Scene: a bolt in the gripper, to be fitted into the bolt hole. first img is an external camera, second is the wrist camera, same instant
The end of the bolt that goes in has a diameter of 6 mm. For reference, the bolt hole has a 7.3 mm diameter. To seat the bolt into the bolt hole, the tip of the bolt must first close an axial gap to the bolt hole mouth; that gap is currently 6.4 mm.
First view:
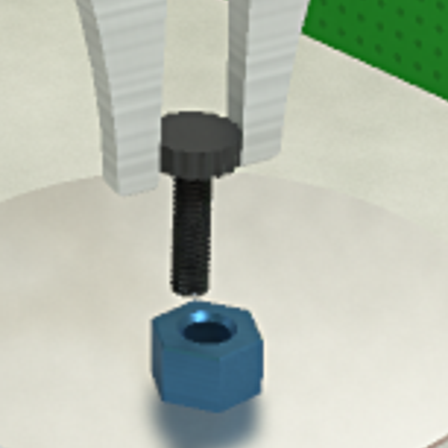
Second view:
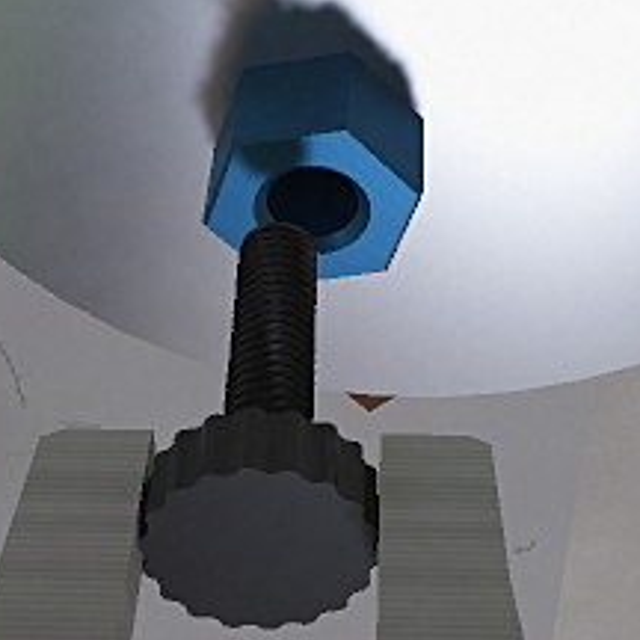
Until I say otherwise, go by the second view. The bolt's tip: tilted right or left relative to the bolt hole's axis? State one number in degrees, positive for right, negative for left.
-1
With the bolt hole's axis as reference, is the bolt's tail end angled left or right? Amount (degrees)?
right, 1°
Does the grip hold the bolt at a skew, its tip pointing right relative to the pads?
no
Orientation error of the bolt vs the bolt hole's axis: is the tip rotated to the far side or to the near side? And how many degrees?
far side, 2°
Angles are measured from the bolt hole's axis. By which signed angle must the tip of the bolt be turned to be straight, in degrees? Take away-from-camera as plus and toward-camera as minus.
-2°
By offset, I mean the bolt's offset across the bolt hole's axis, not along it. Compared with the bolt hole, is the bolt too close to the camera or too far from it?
Too close
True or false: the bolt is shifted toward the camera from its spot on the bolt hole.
True
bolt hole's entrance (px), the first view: (207, 327)
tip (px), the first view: (189, 289)
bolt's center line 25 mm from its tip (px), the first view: (194, 140)
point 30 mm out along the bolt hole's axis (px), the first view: (210, 154)
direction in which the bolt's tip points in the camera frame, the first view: [0.02, 0.94, 0.35]
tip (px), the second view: (278, 250)
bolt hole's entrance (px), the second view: (311, 210)
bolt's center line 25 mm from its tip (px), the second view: (261, 531)
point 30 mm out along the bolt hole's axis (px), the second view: (286, 539)
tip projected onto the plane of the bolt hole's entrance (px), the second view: (284, 192)
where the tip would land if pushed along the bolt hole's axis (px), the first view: (189, 325)
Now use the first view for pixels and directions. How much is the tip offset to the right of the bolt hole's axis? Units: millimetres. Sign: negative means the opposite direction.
-3
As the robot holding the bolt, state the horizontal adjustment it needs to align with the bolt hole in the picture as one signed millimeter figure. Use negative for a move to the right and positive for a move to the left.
-3 mm
